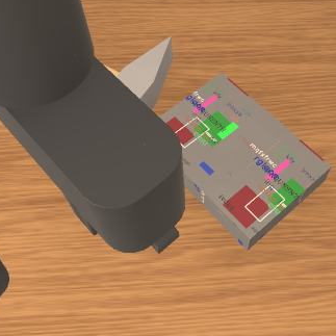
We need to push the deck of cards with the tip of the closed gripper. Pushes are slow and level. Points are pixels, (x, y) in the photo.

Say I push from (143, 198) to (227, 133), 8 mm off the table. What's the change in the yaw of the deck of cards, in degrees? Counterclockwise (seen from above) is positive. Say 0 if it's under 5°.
-22
